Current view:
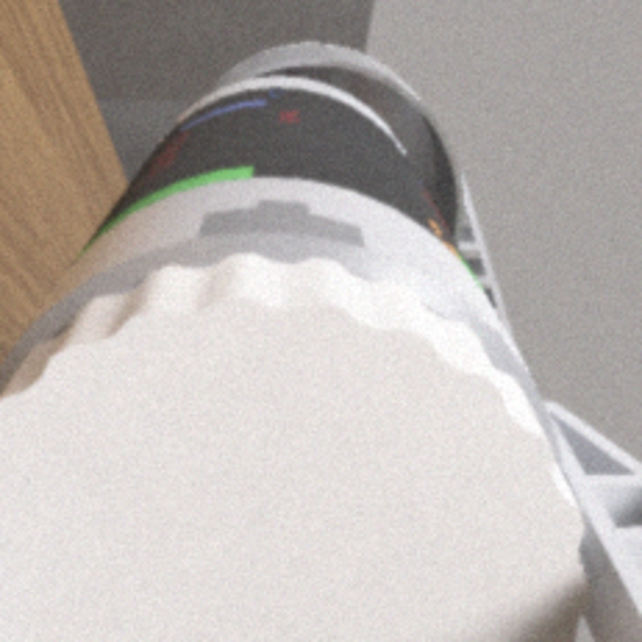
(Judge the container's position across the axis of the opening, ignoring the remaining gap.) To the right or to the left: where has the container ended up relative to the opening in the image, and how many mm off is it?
To the left, 7.8 mm
